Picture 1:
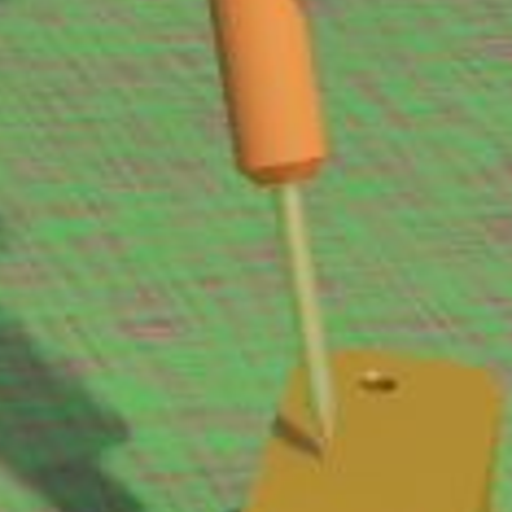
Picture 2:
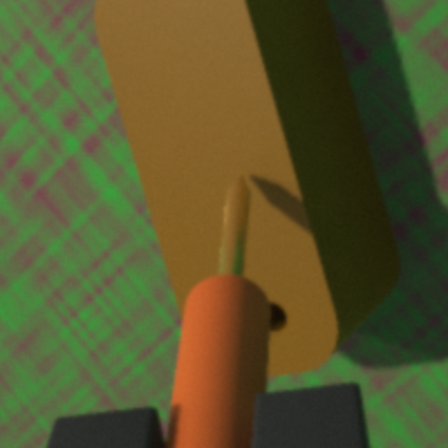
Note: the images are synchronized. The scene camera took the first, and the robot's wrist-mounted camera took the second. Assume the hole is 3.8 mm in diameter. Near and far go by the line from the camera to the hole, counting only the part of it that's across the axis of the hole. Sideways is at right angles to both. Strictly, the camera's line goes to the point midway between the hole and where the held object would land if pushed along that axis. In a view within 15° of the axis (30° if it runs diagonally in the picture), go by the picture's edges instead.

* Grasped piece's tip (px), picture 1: (329, 447)
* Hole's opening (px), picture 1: (376, 381)
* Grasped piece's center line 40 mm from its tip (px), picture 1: (261, 44)
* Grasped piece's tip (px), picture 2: (240, 175)
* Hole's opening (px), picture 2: (271, 318)
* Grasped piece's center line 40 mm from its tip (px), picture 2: (221, 382)
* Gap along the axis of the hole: 2 mm
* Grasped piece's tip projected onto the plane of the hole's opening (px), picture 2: (246, 172)
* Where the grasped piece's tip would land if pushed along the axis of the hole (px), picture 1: (328, 462)
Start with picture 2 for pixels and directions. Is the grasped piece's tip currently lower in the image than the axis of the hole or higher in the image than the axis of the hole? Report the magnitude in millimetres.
Higher, 17 mm
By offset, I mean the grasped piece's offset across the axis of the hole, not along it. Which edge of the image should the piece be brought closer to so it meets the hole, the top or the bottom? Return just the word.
bottom
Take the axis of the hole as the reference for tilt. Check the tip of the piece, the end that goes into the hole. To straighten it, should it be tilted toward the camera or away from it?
Toward the camera
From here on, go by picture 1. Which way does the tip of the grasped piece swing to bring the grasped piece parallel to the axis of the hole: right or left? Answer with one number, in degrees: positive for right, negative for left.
-14.8
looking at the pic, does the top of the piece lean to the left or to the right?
left
